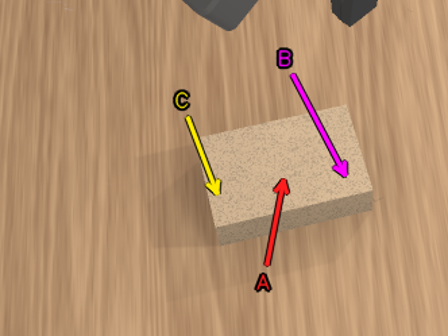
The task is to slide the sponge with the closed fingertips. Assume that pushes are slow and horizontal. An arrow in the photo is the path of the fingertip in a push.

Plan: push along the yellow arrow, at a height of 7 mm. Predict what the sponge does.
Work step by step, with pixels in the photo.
The push goes from [188, 117] to [216, 192].
In the photo, it goes mostly down.
The center of mass is at [284, 174]. Projected to the push's height, it's at [284, 179].
The push's line passes left of the center of mass.
Pushing down, left of the center of mass, turns it counterclockwise.
Answer: It slides, and turns counterclockwise by about 25° (seen from above).
